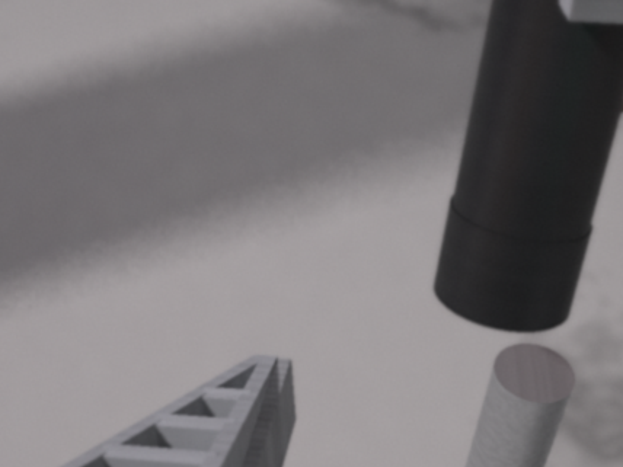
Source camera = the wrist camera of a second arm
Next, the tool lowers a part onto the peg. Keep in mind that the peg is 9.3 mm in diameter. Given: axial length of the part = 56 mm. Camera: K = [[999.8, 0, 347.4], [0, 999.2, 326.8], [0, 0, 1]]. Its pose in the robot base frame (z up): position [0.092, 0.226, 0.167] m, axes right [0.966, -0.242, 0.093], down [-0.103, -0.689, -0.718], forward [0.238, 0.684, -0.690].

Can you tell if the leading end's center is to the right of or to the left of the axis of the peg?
left

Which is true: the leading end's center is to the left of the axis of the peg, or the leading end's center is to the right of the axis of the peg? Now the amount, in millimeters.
left, 5.6 mm

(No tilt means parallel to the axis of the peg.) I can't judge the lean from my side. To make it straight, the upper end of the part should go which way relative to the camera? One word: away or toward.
toward

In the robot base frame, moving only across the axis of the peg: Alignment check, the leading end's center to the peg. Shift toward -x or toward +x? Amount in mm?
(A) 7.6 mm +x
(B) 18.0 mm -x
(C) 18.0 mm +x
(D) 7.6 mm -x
A

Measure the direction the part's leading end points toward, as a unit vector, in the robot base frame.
[-0.11, -0.25, -0.96]

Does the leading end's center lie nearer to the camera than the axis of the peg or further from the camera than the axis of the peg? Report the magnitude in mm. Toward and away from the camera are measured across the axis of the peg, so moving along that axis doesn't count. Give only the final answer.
nearer, 5.3 mm

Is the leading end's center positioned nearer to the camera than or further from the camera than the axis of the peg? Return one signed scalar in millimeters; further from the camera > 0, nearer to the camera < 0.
-5.3

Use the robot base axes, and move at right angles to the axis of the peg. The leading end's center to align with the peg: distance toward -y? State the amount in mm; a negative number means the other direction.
-1.5

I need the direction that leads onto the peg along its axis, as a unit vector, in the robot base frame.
[0.00, 0.00, -1.00]

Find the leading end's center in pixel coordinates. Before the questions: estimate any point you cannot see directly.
(500,300)

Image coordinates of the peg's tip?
(534,372)

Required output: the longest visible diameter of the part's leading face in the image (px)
139 px

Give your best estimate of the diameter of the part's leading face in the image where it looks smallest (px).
58 px

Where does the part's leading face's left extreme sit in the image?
(434,284)

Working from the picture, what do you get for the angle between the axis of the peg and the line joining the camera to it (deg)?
46°

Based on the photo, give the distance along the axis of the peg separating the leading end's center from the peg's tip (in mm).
13.4 mm

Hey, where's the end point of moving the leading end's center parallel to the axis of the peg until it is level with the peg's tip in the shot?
(476,389)
